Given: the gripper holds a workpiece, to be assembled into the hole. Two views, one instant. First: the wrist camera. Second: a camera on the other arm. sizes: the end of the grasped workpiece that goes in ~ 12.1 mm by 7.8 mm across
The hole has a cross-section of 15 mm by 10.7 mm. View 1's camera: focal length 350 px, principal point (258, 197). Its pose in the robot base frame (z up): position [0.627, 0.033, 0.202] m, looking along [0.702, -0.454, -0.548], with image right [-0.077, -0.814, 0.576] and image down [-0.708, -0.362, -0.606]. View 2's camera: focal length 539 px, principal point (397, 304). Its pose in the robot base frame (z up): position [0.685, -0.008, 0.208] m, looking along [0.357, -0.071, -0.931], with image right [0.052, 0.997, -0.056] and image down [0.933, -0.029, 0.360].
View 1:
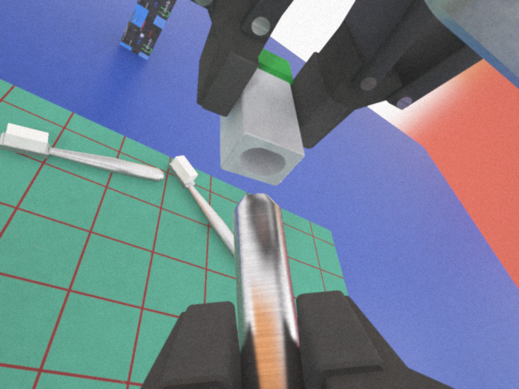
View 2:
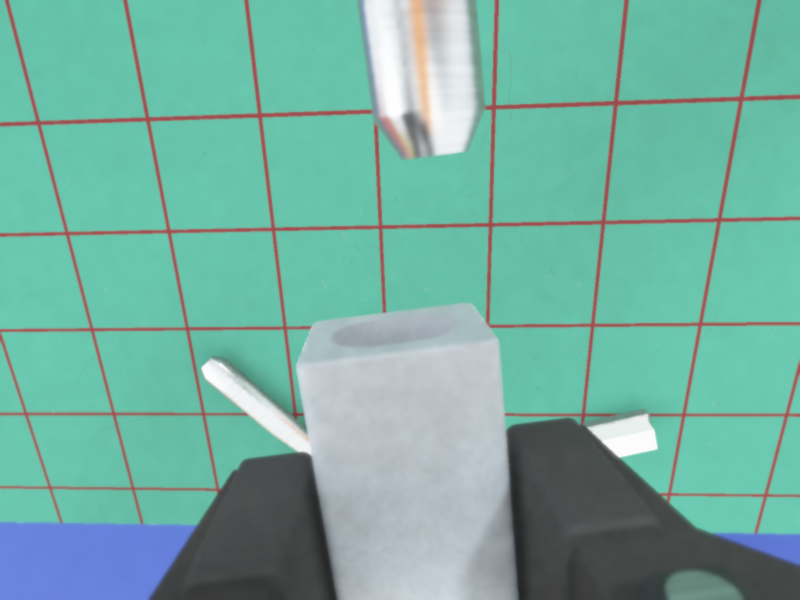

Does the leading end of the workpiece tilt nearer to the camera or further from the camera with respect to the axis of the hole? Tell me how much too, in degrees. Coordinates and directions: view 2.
0°

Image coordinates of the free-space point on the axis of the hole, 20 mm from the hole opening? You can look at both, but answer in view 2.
(372, 153)

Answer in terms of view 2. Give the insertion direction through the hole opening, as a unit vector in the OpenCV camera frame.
[0.12, 0.96, 0.24]

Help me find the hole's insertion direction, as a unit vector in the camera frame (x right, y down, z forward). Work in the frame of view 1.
[-0.07, -0.80, 0.60]

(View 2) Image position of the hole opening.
(394, 329)

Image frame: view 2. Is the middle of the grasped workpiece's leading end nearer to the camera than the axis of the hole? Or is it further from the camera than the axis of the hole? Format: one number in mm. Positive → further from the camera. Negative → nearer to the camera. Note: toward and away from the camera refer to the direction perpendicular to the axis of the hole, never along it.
-3.8

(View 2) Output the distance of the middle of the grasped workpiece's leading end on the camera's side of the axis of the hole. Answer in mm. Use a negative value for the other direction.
3.8

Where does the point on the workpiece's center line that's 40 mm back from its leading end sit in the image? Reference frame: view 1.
(271, 367)

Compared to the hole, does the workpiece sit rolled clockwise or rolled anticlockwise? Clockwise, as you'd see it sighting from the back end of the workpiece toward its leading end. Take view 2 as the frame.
Anticlockwise

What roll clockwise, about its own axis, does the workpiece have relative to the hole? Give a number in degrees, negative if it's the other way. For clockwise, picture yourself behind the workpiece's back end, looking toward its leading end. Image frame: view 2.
-33

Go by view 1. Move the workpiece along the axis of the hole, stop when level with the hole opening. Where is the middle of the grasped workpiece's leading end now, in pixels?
(251, 147)

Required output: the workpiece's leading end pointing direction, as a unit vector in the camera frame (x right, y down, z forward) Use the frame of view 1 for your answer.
[-0.08, -0.80, 0.59]

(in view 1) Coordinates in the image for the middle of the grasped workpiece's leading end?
(255, 199)

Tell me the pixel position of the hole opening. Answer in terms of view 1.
(262, 162)

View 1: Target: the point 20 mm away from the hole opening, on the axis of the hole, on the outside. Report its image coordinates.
(268, 216)

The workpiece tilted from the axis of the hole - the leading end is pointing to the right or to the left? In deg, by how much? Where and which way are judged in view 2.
Right, 1°

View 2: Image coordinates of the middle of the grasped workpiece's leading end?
(435, 155)

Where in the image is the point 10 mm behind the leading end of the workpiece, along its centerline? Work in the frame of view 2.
(423, 49)

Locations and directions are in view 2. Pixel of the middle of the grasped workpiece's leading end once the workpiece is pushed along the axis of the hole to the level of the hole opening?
(452, 333)
